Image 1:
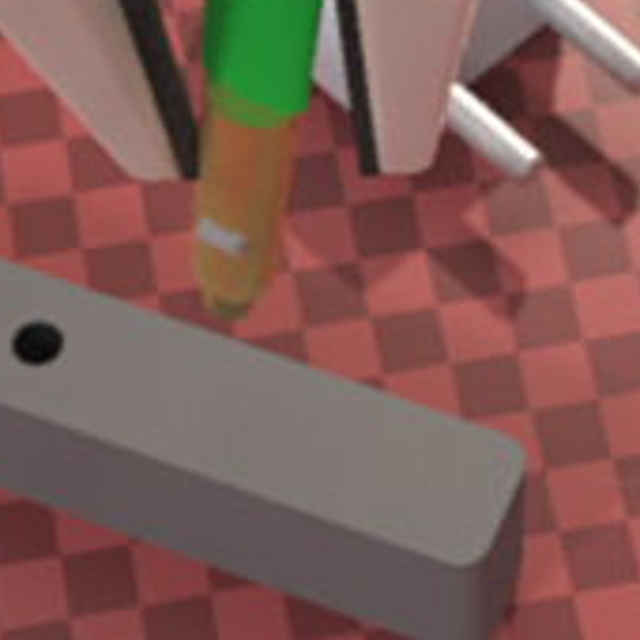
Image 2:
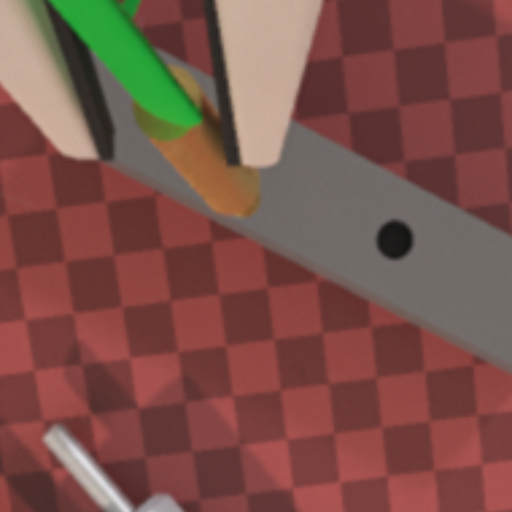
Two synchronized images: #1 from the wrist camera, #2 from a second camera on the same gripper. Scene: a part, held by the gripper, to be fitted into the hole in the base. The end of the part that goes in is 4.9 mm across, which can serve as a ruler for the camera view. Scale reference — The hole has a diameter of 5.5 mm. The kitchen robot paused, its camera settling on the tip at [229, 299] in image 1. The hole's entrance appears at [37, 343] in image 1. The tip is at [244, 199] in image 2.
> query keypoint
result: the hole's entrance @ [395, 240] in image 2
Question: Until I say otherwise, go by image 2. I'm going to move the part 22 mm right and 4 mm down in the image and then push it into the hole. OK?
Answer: Not yet. Swing the part's top 10.5° right and 9.5° down in the image, pivoting on its tip. Then make that move, and slide it straight in.
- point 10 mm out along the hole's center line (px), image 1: [14, 283]
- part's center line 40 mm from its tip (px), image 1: [256, 56]
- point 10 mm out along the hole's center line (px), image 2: [398, 233]
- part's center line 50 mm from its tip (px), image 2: [128, 56]
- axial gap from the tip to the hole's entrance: 11 mm
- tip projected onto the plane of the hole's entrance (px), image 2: [248, 209]
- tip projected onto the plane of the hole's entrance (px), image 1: [242, 364]
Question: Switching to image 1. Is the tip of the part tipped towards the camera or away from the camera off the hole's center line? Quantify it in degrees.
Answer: away, 11.8°
